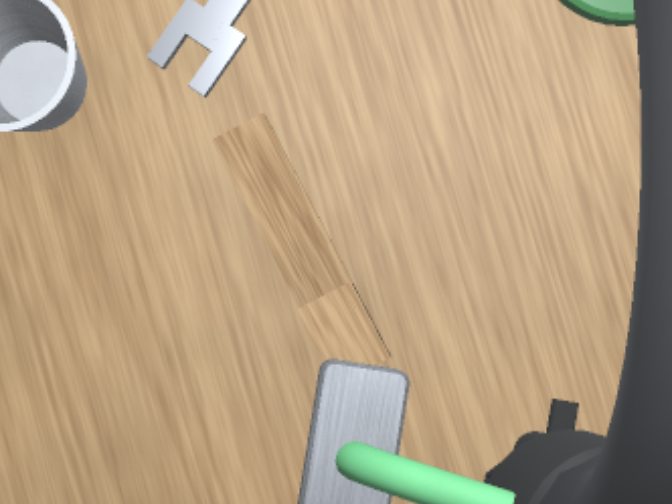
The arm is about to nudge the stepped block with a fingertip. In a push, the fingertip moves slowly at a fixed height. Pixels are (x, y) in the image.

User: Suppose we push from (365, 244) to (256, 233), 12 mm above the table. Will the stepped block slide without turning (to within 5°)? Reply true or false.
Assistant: false
